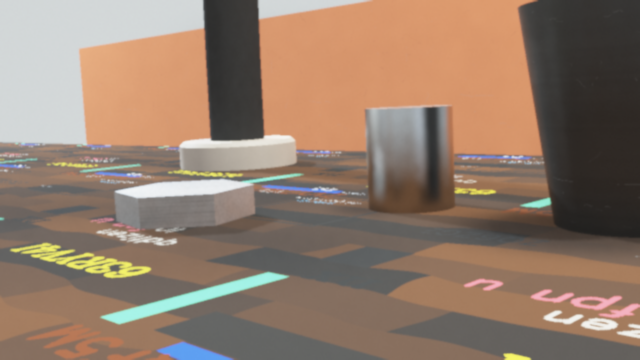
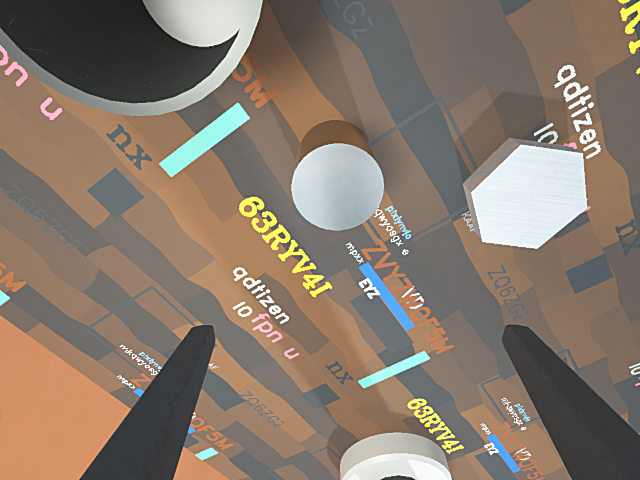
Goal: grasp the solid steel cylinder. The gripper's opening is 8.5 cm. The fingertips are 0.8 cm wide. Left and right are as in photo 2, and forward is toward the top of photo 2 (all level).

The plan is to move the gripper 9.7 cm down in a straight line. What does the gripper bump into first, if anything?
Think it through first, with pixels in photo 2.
Path of the gripper's tip: [358, 333] to [343, 202]
Height above the table: 10.6 cm to 0.9 cm
Nothing is in the way.
Answer: Nothing
